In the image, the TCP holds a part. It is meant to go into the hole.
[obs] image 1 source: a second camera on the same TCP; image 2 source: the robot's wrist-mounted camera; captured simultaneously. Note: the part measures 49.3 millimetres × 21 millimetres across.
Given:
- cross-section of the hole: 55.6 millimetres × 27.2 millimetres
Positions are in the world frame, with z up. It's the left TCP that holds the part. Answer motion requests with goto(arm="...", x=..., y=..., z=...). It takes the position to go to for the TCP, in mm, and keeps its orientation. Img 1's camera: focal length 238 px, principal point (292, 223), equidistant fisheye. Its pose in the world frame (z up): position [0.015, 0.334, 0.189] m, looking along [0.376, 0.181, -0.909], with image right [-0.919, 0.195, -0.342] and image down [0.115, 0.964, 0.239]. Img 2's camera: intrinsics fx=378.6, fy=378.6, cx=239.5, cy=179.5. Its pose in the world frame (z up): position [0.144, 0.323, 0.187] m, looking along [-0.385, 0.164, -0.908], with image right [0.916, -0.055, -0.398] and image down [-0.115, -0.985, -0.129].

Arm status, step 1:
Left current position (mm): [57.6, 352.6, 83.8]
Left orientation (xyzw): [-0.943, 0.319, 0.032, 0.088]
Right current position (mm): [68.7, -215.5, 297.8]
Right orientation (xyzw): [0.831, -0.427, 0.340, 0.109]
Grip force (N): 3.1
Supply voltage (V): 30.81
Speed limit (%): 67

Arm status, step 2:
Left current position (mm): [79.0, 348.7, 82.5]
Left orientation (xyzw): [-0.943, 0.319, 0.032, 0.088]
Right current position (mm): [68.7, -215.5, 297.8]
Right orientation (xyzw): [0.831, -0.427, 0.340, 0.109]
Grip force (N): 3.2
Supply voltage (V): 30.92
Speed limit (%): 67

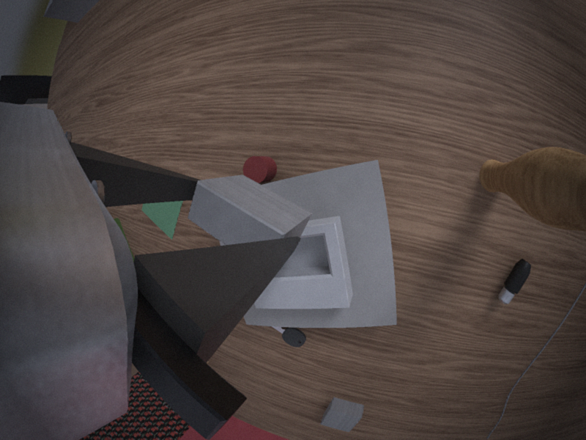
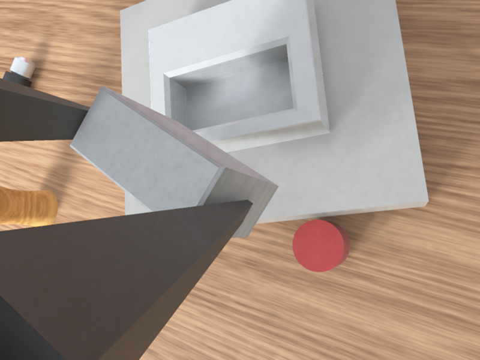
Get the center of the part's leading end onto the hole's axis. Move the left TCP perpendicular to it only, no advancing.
goto(arm="left", x=80.5, y=386.8, z=82.5)
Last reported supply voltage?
30.92 V
